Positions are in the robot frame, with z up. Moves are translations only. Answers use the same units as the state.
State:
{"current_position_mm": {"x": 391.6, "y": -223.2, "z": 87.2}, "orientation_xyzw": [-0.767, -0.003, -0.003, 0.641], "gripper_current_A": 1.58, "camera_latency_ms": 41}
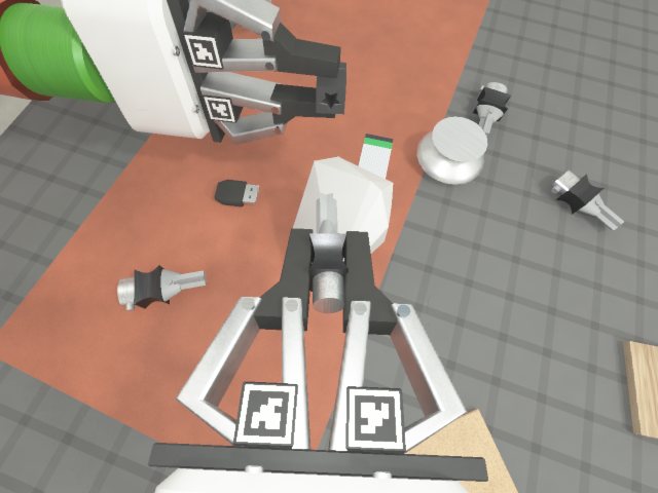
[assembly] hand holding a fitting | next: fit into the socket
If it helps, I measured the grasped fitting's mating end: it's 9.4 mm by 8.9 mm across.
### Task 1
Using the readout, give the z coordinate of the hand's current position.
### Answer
87.2
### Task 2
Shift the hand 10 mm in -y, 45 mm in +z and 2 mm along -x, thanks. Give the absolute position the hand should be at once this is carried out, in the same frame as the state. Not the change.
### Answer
{"x": 389.6, "y": -233.2, "z": 132.2}
